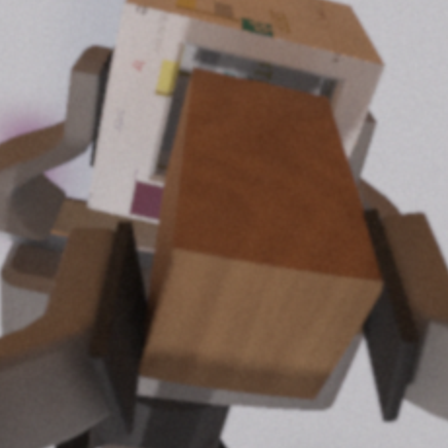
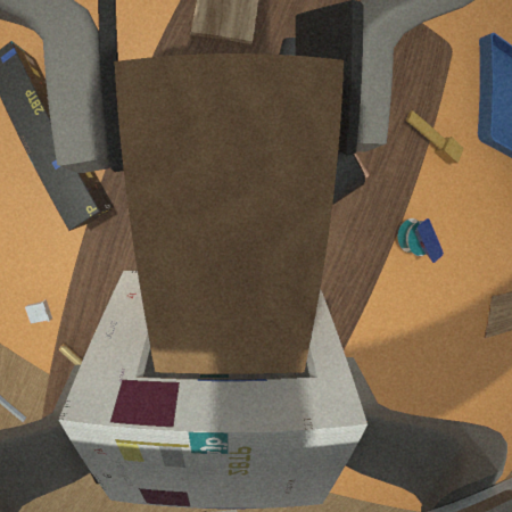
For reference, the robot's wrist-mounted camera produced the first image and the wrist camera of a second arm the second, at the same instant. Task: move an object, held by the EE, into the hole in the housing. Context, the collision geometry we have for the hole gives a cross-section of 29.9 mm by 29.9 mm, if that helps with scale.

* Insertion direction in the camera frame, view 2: [0.02, 0.86, 0.52]
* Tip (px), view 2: (229, 325)
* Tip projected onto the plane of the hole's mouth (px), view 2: (229, 326)
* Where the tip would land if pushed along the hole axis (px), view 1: (243, 139)
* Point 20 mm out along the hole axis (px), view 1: (245, 194)
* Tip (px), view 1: (243, 140)
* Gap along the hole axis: 0 mm
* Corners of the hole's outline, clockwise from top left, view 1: (184, 46), (339, 82), (292, 205), (153, 177)
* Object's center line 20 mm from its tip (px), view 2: (229, 235)
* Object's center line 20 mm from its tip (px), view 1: (246, 203)
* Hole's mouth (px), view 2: (226, 321)
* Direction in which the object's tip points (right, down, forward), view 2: [0.02, 0.86, 0.52]
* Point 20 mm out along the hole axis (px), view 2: (226, 233)
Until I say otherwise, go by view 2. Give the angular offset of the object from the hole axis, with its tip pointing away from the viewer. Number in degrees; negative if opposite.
0
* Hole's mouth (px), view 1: (242, 132)
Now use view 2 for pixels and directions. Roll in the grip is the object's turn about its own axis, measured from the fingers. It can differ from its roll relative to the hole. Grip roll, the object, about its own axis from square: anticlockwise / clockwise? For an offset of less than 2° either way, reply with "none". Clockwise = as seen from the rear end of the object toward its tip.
Clockwise
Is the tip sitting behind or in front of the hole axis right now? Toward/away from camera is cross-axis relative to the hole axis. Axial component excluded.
In front
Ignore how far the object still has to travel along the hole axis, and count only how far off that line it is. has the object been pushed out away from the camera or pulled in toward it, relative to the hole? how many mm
pulled in toward the camera, 2 mm
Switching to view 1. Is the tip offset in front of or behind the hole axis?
Behind
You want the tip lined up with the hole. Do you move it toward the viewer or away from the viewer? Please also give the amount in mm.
2 mm toward
